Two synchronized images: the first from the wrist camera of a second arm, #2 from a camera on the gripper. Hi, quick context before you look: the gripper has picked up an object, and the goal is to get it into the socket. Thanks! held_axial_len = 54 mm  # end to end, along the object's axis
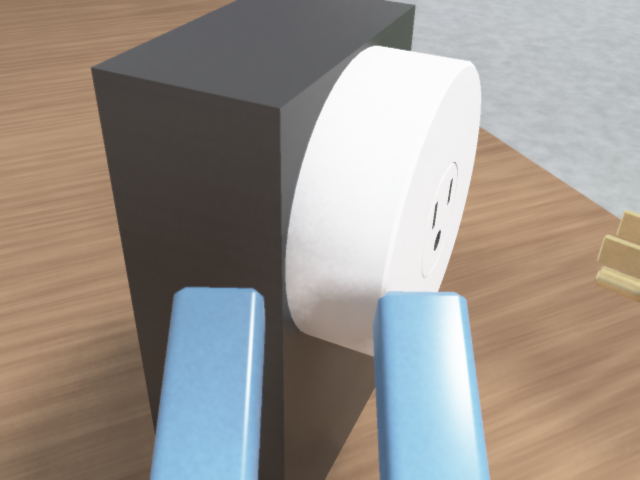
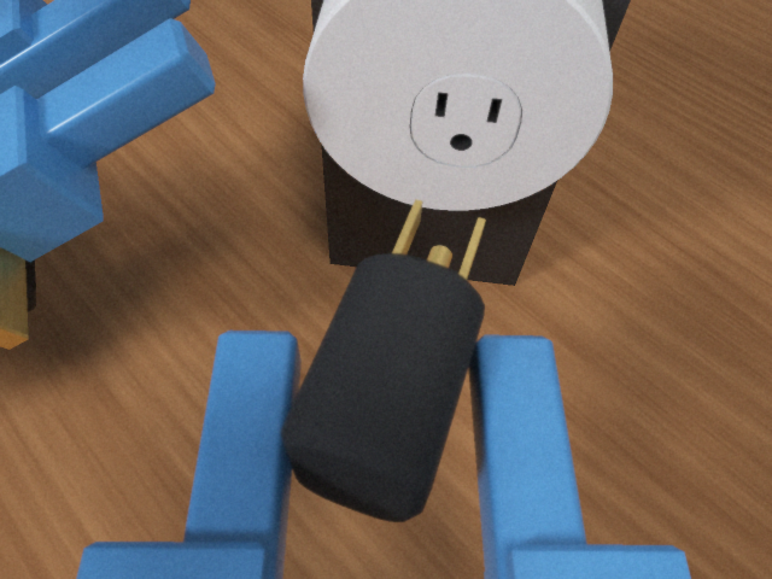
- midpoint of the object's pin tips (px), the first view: (604, 253)
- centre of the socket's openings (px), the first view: (440, 220)
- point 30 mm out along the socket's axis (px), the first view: (564, 252)
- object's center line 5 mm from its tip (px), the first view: (627, 262)
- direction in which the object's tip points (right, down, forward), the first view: [-0.79, -0.36, 0.50]
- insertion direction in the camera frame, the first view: [-0.90, -0.26, 0.34]
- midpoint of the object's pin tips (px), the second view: (445, 234)
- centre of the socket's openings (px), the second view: (464, 124)
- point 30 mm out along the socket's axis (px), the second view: (458, 218)
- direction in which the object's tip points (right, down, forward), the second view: [0.33, -0.79, 0.52]
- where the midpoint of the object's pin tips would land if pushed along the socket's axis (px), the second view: (455, 109)
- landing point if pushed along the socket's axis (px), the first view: (438, 212)
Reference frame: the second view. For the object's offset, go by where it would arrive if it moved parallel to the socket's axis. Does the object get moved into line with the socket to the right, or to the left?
right
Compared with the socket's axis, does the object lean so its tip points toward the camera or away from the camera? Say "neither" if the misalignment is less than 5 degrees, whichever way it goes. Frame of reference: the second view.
neither
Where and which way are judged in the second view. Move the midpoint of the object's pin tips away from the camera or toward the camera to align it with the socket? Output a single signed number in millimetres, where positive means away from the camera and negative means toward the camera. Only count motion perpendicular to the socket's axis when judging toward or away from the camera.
+4.4
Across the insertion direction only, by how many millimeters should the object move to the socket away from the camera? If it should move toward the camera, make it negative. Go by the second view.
+4.4 mm
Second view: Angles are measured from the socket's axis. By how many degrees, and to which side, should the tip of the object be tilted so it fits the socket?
13° to the left
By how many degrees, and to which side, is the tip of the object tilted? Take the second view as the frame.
13° to the right
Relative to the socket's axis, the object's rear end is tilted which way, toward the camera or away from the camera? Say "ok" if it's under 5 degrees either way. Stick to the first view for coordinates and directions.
toward
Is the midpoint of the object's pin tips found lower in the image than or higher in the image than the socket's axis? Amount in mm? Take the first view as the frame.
higher, 2.0 mm
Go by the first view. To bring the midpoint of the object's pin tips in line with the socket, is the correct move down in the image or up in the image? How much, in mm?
down, 2.0 mm
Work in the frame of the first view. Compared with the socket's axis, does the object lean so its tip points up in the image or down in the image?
up
